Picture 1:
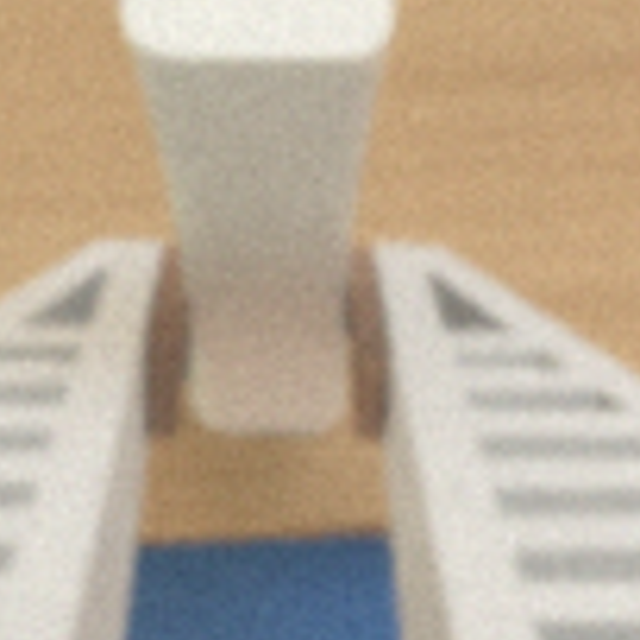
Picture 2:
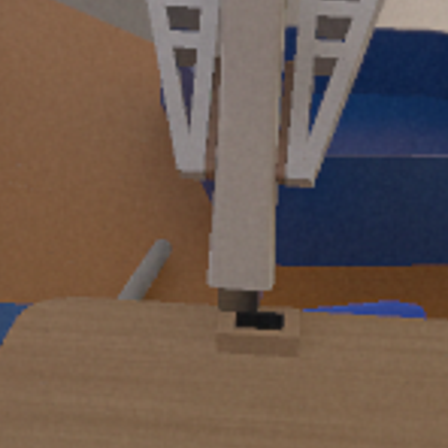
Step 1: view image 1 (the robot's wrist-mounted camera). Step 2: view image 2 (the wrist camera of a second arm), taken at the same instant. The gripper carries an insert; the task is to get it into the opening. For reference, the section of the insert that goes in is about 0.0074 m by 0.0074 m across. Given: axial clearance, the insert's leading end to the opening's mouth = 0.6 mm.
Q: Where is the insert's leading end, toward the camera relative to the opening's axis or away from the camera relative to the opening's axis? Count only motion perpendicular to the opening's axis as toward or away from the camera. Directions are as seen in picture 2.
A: Away
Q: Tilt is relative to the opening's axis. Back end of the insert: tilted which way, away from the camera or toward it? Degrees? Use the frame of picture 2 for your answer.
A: Toward the camera, 4°
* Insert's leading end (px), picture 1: (270, 391)
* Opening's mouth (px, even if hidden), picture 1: (218, 324)
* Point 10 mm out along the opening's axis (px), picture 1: (215, 297)
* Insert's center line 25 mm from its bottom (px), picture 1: (267, 303)
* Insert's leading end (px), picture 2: (239, 304)
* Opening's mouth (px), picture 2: (259, 320)
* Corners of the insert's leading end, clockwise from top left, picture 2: (222, 294), (261, 297), (257, 314), (217, 311)
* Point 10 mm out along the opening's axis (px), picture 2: (262, 268)
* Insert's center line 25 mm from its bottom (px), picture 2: (246, 176)
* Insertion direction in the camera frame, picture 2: [-0.06, 0.95, 0.30]
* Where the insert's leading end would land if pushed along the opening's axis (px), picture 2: (239, 307)
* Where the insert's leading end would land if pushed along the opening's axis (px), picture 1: (270, 392)
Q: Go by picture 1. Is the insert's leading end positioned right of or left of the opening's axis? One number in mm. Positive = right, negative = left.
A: 4
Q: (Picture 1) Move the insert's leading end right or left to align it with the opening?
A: Left
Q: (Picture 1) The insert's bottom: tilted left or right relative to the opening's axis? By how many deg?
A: 0°
